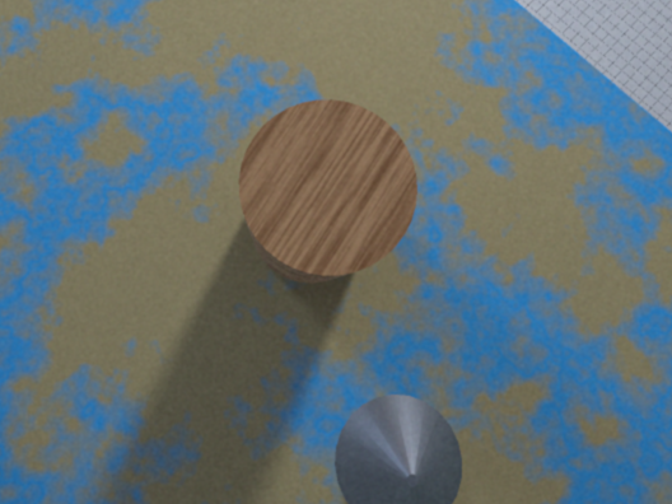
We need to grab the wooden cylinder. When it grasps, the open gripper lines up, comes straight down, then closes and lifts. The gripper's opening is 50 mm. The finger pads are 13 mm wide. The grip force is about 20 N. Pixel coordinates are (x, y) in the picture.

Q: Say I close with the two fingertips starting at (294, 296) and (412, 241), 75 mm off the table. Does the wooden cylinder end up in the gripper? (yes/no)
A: no
